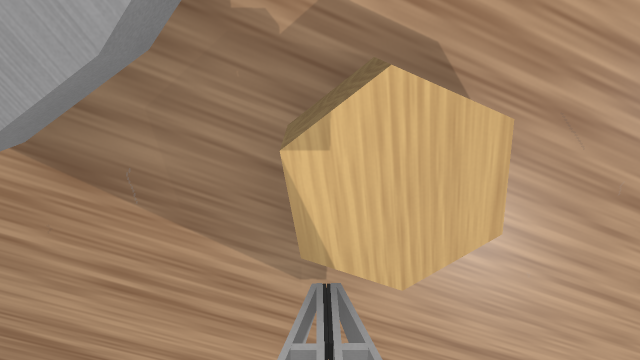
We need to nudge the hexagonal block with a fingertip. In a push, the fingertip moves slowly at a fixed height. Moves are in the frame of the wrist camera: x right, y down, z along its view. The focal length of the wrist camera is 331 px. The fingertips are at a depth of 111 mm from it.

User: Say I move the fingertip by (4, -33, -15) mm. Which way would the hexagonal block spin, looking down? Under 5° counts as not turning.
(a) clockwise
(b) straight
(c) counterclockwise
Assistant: a

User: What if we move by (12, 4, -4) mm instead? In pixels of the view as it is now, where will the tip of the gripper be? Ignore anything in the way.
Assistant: (363, 312)

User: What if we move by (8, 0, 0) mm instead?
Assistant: (351, 294)

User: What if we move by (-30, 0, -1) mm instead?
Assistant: (235, 296)
